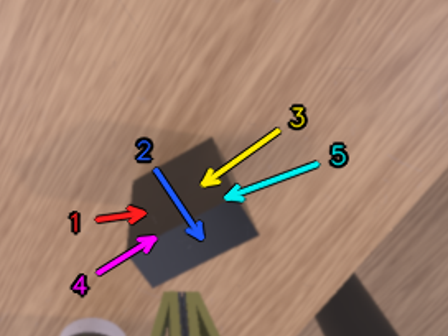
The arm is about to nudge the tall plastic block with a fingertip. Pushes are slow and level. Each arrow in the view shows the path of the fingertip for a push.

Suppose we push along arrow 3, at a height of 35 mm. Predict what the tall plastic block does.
It slides along with almost no turn.
